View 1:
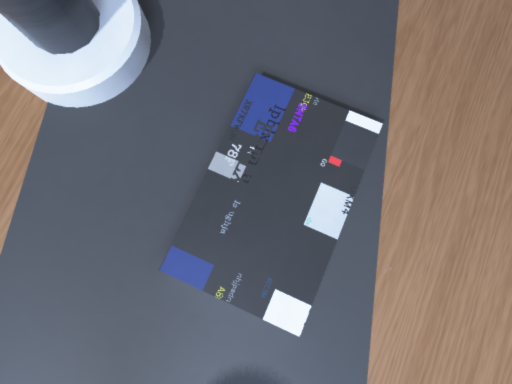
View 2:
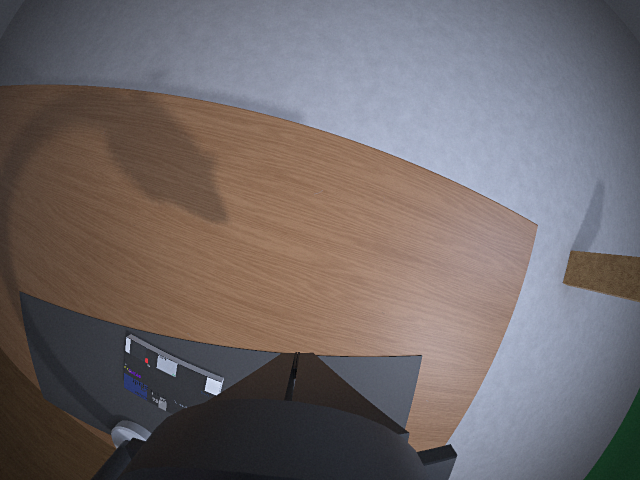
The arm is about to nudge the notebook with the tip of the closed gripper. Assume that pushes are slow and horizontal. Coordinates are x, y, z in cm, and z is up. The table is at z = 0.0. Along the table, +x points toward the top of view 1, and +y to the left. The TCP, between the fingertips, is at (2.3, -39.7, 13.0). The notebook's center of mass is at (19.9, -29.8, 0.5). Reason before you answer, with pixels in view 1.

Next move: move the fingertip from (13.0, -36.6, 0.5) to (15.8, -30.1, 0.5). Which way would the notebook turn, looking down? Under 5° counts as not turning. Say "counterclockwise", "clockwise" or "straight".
Center of mass: (274, 195)
Path: (403, 323) to (282, 268)
Looking along the push, its line passes 3.6 cm left of the center of mass.
Pushing on the left turns it clockwise.
Answer: clockwise
